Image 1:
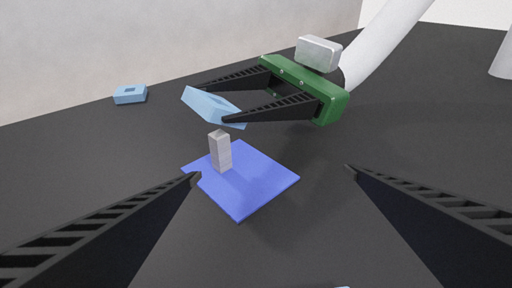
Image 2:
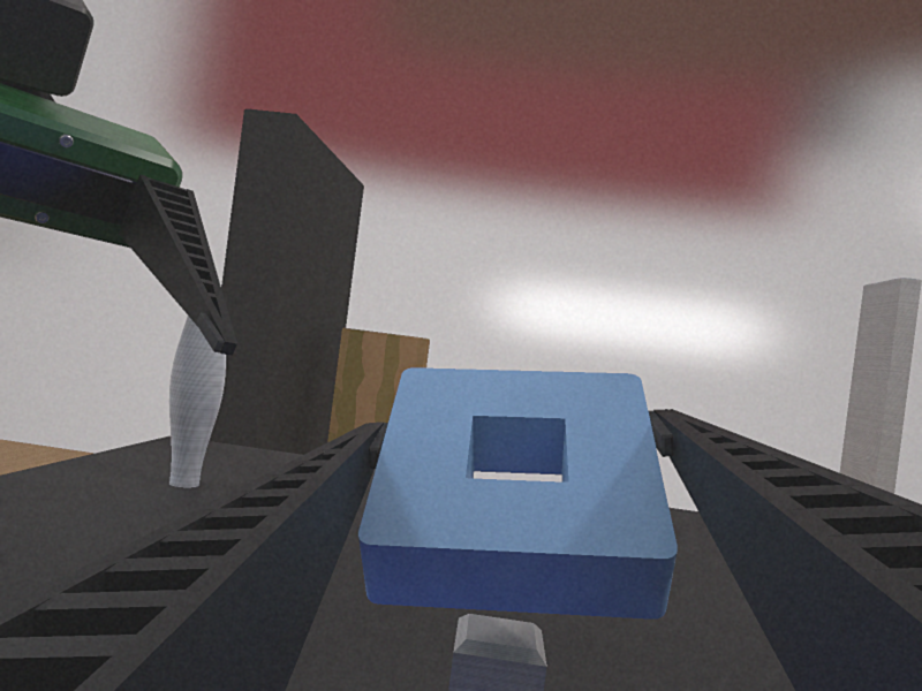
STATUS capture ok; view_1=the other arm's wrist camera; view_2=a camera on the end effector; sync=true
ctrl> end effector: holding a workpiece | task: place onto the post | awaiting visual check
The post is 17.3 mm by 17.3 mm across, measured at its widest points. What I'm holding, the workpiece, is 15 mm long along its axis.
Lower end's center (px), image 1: [212, 114]
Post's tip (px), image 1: [218, 133]
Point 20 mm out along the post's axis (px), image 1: [216, 116]
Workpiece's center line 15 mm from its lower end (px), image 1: [219, 101]
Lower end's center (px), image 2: [516, 504]
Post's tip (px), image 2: [501, 630]
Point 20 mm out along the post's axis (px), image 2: [514, 529]
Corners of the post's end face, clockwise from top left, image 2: [469, 613], [533, 623], [536, 649], [466, 639]
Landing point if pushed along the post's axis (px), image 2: [501, 623]
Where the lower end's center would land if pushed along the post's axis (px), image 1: [215, 134]
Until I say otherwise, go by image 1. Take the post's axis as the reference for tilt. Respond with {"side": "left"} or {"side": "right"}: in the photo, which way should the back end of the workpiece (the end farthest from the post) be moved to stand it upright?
{"side": "left"}
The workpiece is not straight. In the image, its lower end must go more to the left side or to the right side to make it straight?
right
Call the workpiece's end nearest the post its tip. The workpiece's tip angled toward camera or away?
toward
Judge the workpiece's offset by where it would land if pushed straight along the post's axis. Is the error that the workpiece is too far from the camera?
No
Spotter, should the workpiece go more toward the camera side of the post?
No
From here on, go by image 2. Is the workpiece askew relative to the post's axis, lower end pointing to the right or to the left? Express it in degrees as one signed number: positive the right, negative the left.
4
